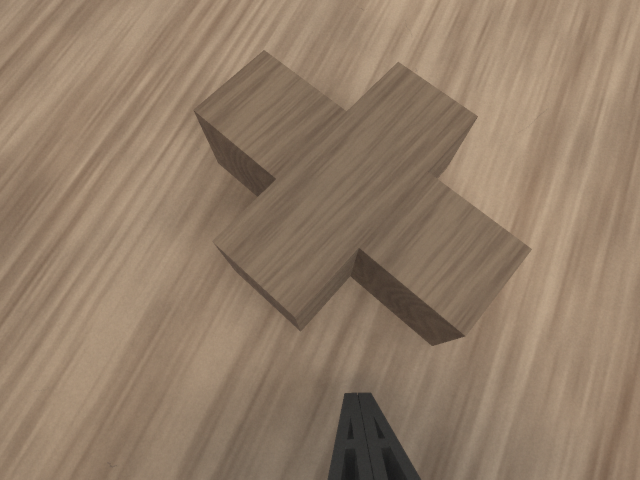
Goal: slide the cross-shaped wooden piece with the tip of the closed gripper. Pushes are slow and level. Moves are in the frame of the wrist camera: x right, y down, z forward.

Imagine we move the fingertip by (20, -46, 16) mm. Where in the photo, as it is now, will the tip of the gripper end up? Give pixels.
(418, 237)

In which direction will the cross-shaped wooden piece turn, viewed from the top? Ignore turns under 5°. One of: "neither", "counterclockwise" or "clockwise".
counterclockwise
